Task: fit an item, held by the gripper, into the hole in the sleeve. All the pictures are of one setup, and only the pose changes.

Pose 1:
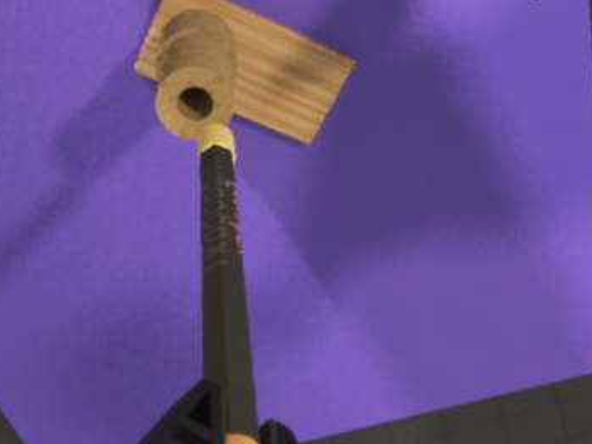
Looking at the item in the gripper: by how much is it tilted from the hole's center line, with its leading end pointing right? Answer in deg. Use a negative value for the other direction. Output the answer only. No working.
-1

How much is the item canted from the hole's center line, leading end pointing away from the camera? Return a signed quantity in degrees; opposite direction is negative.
1

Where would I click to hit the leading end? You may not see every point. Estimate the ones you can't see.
(215, 138)

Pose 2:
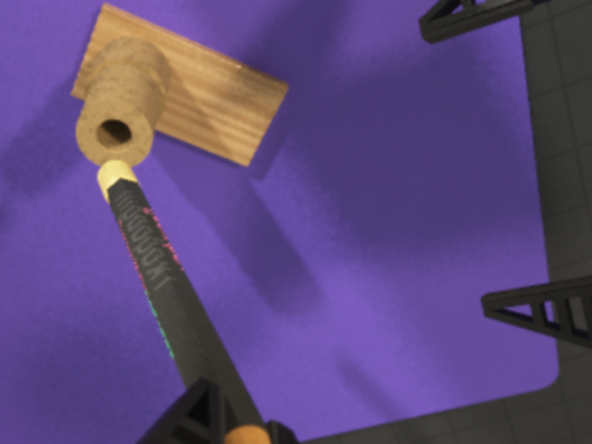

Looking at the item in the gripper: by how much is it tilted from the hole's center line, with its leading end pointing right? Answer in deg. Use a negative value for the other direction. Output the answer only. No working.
-14

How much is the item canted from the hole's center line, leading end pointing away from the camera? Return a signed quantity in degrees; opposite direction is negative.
12

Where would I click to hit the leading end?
(115, 175)

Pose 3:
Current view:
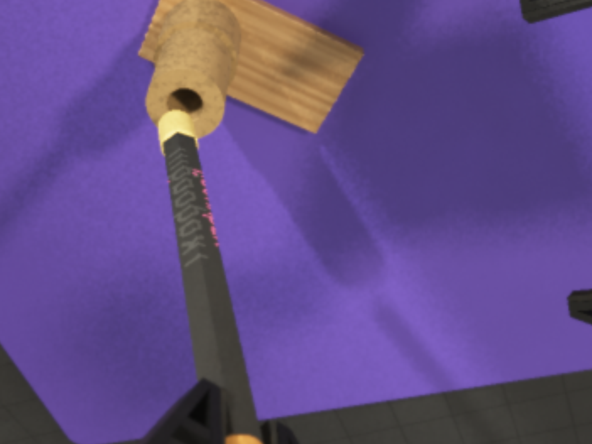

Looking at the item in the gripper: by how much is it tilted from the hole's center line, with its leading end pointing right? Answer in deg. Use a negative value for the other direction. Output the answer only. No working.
-10

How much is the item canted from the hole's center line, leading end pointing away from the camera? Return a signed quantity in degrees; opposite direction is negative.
7

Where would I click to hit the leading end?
(175, 125)

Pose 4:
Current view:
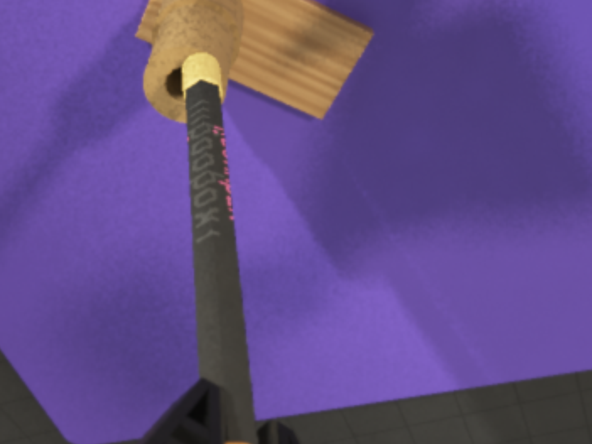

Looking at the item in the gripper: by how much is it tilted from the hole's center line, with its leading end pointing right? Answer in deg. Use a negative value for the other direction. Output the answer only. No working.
-9

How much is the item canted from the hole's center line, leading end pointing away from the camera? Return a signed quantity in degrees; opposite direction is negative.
-2

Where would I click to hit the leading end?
(200, 67)

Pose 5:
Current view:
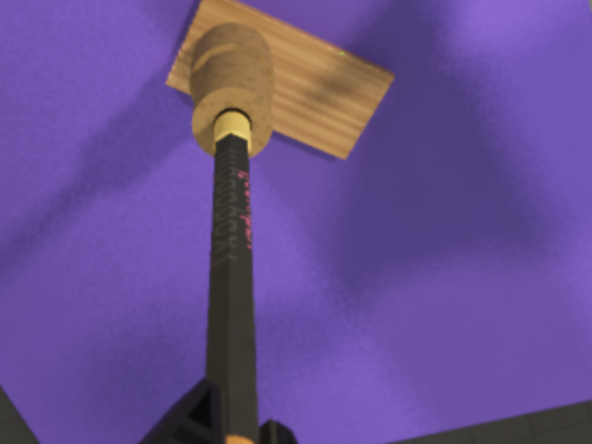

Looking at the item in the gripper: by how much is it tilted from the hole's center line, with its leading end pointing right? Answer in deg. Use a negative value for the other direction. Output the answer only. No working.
0

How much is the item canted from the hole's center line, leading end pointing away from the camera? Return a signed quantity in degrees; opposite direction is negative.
0

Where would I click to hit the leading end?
(232, 126)

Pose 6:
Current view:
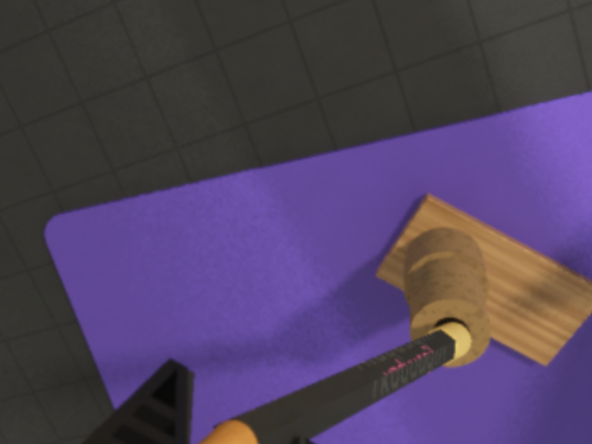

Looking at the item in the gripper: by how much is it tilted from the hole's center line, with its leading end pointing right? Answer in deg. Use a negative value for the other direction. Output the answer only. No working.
17

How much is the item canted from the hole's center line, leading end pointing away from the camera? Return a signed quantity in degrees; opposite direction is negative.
23

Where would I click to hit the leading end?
(454, 339)

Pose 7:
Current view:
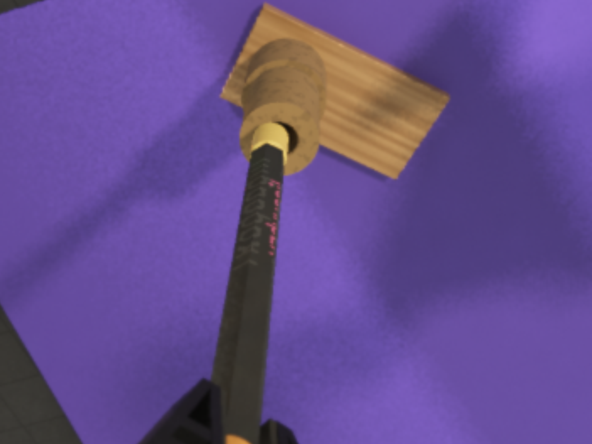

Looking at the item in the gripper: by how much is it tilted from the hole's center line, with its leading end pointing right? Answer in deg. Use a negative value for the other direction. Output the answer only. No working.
0

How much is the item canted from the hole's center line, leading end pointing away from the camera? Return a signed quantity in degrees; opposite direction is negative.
0

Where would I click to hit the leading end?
(270, 137)

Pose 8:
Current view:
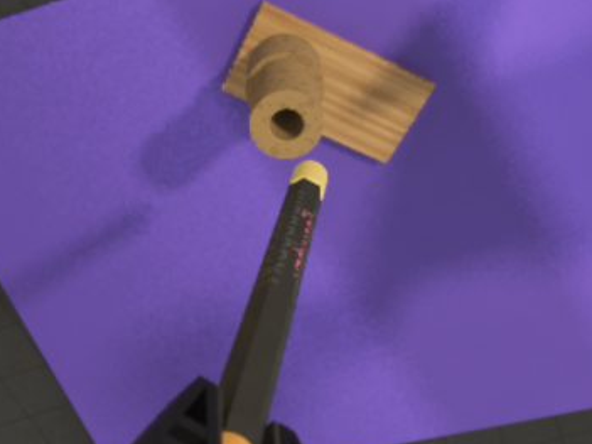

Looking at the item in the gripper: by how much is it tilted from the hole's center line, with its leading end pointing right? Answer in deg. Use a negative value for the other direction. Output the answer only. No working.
8

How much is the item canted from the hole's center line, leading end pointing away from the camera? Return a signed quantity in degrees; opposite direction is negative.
6

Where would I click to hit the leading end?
(310, 175)
